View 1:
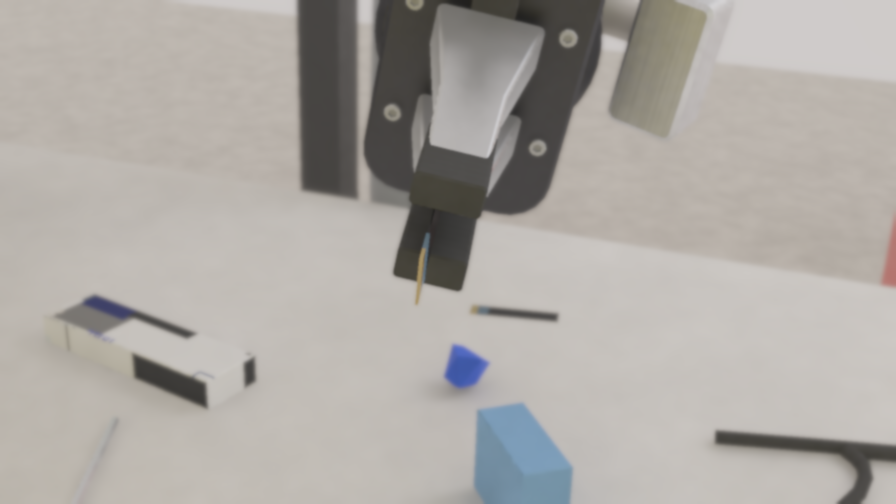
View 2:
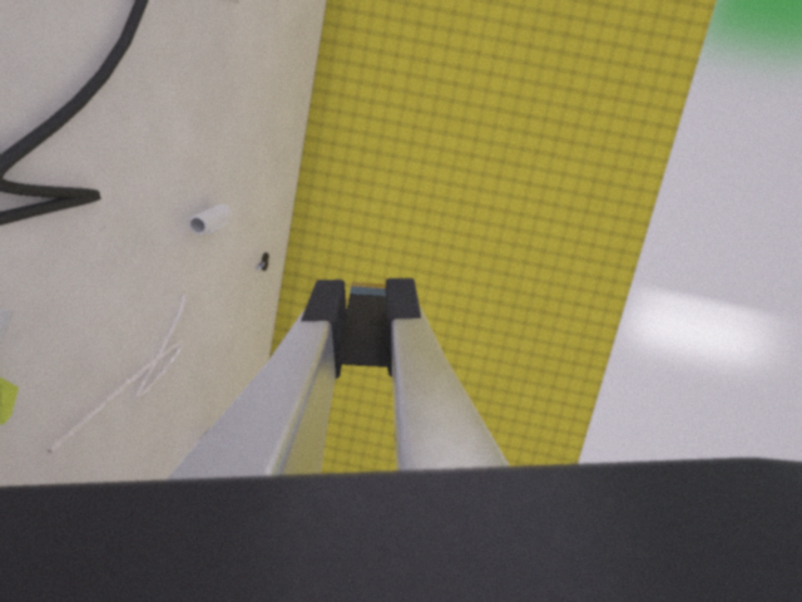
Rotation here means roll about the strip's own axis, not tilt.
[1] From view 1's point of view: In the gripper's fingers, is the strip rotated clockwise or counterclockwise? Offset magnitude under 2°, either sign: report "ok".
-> Counterclockwise
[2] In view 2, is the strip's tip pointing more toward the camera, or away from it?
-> Away
